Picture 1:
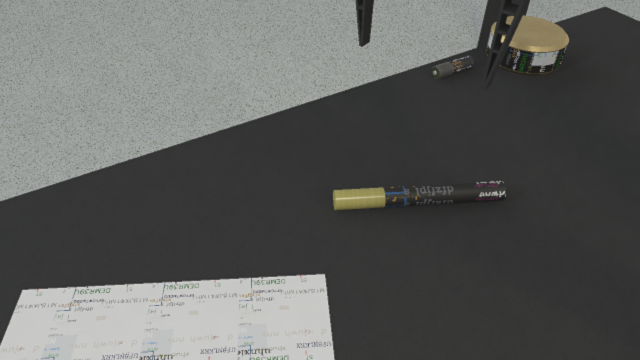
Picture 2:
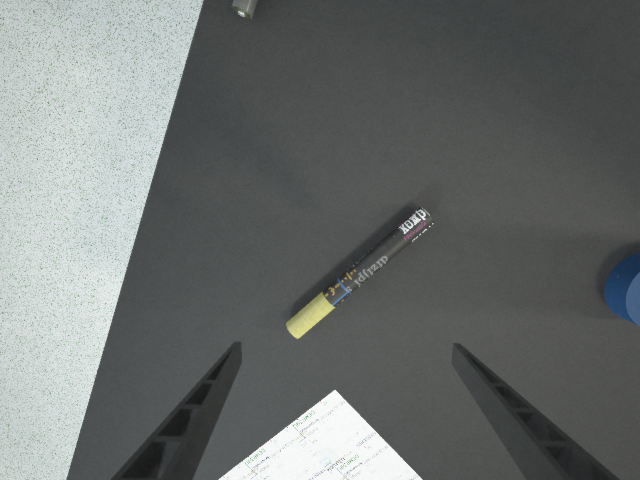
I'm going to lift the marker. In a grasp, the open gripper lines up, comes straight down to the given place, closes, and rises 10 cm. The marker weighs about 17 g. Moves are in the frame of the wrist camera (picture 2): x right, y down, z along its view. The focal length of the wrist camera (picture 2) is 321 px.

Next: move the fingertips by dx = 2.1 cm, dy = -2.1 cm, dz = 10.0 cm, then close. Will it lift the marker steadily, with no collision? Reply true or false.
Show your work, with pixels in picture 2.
Open fingertips: (302, 277) and (425, 277)
Their height above the table: 2.0 cm
Way in: clear.
Between the pads: nothing. They close 0.4 cm short of it.
Answer: false
